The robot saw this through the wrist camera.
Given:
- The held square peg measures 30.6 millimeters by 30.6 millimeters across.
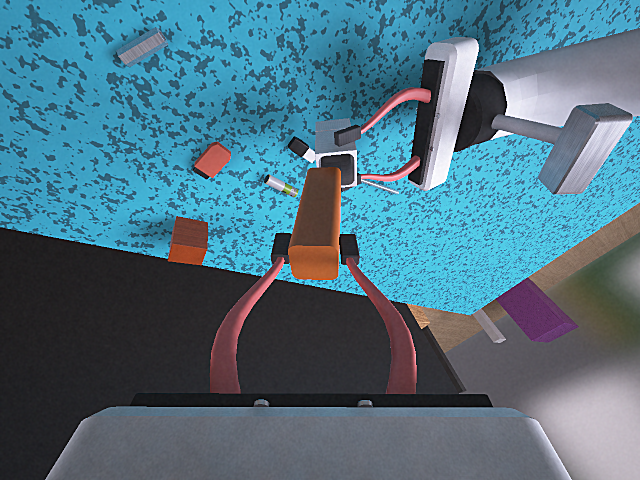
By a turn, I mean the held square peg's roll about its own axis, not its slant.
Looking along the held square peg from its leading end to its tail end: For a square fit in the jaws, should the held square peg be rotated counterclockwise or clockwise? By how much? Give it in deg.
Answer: 5 deg counterclockwise
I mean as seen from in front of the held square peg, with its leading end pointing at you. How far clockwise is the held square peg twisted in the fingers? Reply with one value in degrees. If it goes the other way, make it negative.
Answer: 5
